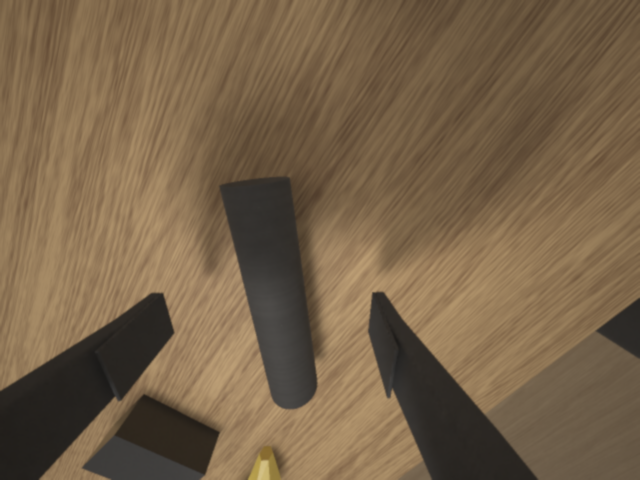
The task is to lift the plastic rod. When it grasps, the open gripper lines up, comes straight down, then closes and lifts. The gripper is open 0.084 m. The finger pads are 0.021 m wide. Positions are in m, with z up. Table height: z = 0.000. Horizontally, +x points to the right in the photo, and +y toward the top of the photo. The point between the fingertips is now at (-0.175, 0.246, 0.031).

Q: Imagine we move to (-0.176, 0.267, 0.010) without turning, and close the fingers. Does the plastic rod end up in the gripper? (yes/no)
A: yes

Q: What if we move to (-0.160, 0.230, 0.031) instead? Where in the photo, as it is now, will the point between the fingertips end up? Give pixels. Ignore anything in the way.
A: (305, 343)

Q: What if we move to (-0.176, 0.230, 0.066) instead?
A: (248, 433)

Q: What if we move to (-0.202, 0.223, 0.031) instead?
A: (214, 354)
